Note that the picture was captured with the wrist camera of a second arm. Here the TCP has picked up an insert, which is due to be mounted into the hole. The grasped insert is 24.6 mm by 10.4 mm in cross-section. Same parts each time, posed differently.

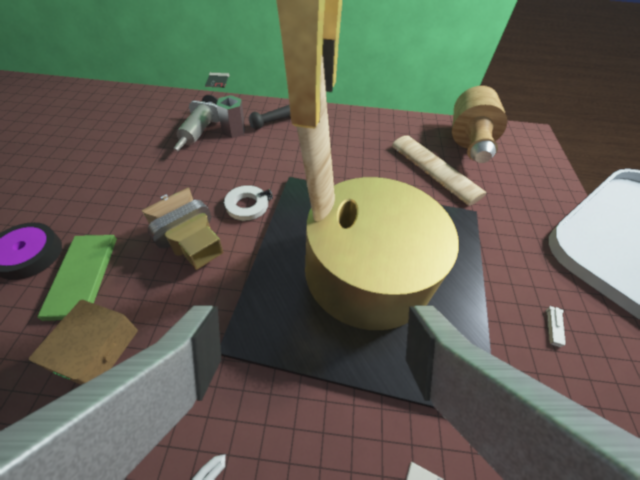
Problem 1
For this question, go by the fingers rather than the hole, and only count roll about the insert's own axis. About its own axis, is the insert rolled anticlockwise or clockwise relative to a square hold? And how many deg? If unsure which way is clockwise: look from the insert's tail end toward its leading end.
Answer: 13° clockwise
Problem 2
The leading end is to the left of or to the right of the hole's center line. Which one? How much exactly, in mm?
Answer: 16 mm left
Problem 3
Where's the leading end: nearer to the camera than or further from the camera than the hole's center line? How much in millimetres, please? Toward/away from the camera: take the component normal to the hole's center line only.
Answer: 1 mm further
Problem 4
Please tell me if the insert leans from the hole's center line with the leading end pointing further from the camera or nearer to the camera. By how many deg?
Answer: 8° further
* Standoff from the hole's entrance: 2 mm

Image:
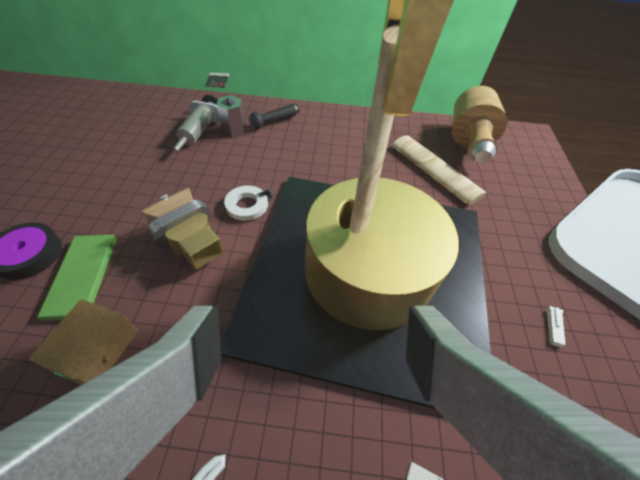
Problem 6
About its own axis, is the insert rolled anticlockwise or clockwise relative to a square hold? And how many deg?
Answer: 20° clockwise
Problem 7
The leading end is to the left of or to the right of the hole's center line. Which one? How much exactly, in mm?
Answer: 9 mm right
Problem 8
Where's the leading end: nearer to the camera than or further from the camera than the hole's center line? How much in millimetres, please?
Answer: 13 mm nearer
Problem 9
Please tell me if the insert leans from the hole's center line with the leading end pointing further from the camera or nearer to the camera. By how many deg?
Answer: 4° nearer
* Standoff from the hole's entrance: 9 mm

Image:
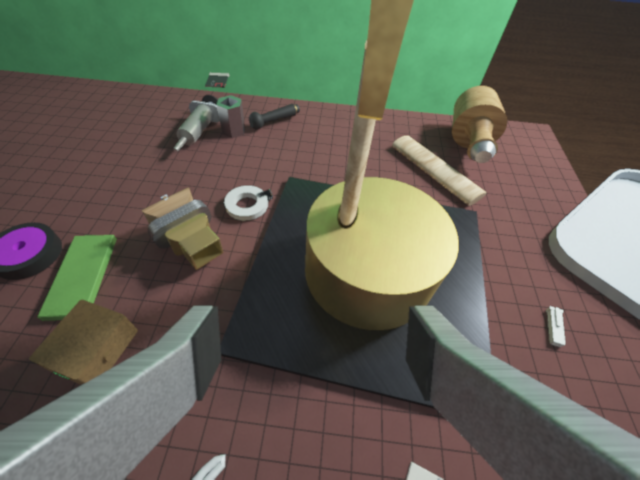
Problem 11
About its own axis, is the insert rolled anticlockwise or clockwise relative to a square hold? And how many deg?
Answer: 0°
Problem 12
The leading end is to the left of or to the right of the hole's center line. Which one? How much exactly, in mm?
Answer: 0 mm
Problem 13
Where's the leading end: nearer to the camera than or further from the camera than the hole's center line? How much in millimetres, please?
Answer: 0 mm
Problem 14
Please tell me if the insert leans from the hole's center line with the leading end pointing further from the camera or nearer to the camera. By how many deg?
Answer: 0°
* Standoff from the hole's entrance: 2 mm

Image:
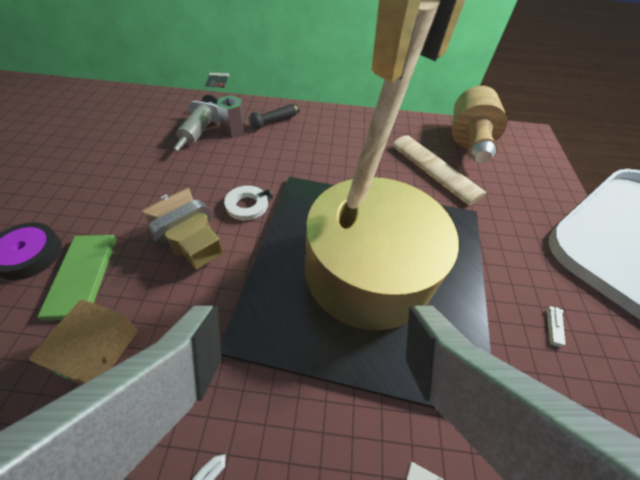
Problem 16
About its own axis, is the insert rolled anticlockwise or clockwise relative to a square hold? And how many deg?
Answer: 22° anticlockwise
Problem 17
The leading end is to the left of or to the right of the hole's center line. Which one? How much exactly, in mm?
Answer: 4 mm right
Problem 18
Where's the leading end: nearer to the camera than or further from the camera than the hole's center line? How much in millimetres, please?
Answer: 3 mm nearer
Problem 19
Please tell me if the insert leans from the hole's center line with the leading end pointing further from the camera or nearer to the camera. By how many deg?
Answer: 1° nearer
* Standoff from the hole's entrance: 20 mm

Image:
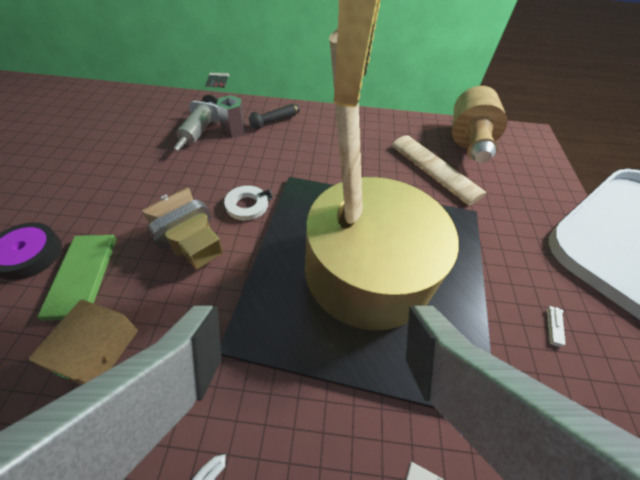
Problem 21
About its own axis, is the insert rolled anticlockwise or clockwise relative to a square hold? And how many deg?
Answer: 1° clockwise
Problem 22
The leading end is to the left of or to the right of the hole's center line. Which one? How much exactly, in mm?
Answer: 3 mm right
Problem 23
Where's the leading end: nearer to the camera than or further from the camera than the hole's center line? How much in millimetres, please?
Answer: 0 mm
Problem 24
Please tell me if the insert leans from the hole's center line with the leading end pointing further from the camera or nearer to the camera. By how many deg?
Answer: 5° nearer
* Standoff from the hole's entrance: 4 mm

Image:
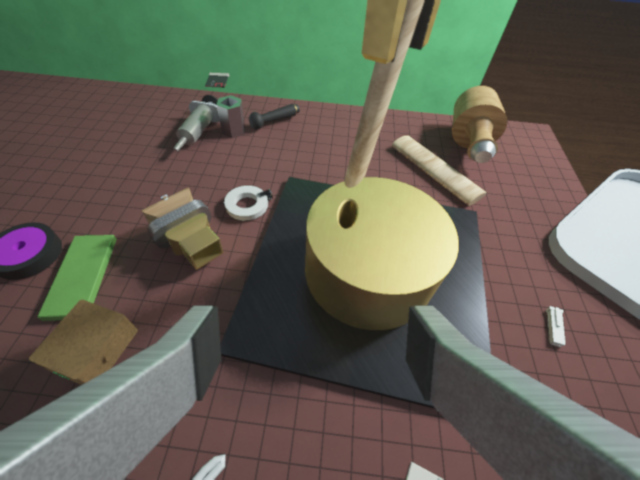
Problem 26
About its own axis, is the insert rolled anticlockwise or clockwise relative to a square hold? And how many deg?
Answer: 9° anticlockwise
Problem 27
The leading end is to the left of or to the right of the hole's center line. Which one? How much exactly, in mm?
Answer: 1 mm right
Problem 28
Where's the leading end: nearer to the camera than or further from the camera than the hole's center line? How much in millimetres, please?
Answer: 10 mm further
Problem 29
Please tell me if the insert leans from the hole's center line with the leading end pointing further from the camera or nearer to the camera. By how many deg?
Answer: 8° further
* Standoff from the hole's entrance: 25 mm
